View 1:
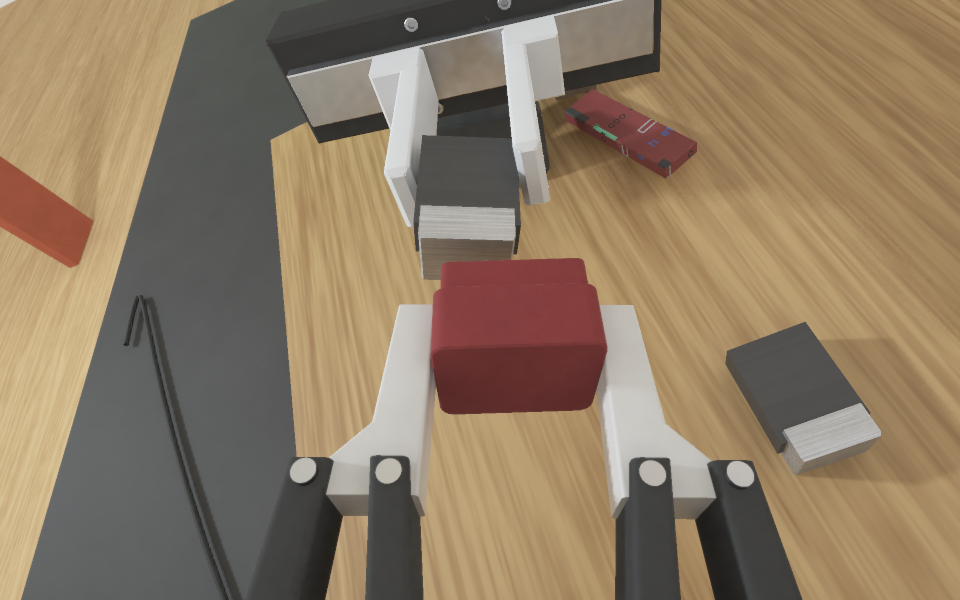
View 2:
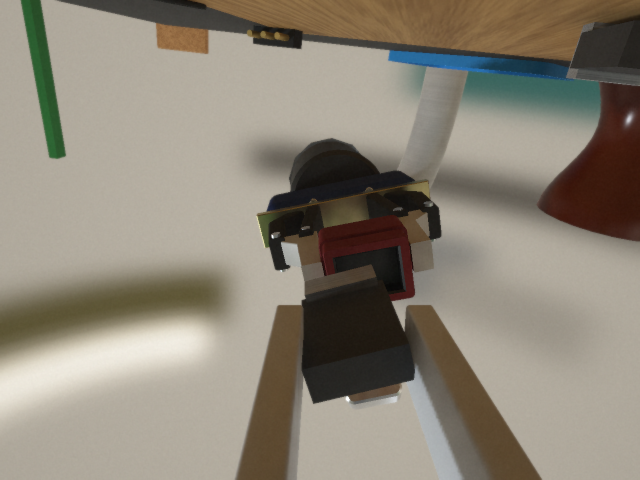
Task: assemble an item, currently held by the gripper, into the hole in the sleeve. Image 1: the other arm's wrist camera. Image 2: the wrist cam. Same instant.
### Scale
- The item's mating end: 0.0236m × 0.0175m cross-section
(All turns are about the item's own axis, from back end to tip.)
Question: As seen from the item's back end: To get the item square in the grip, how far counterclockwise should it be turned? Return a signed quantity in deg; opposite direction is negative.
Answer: -14.8

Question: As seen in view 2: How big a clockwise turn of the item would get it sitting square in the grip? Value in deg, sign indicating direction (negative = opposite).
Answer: 14.8

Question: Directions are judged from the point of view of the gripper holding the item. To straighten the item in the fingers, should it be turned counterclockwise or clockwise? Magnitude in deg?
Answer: 14.8 deg clockwise
